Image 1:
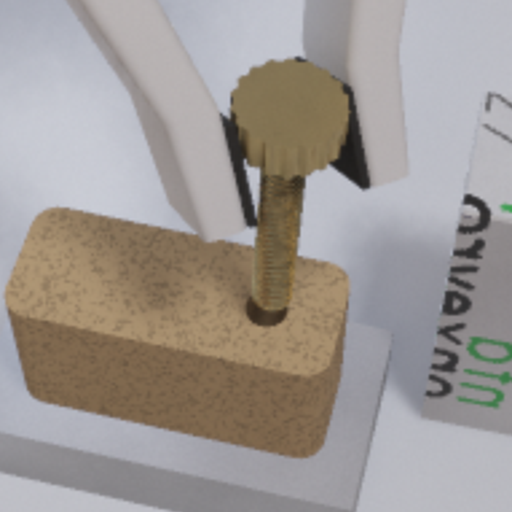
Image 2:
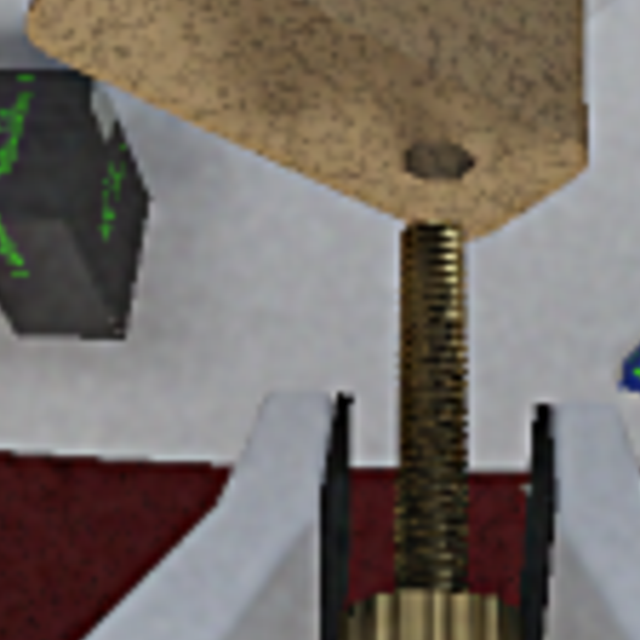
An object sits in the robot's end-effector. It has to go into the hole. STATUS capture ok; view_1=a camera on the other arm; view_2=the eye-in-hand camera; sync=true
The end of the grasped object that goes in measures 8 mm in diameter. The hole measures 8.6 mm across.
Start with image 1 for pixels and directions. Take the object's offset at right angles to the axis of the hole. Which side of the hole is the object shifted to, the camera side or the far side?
The camera side, 2.4 mm.
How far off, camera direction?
2.4 mm too close to the camera.
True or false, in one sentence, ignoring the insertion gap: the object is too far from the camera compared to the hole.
False, it is not too far from the camera.
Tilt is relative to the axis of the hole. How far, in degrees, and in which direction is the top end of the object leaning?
2° to the right
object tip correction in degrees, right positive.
2
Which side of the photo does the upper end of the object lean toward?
The right.
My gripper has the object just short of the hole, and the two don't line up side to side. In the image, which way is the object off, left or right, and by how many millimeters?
Right, 1.0 mm
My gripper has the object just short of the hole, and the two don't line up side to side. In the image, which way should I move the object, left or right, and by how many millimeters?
Left, 1.0 mm
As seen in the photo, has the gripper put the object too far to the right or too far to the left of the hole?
It has put it too far to the right.
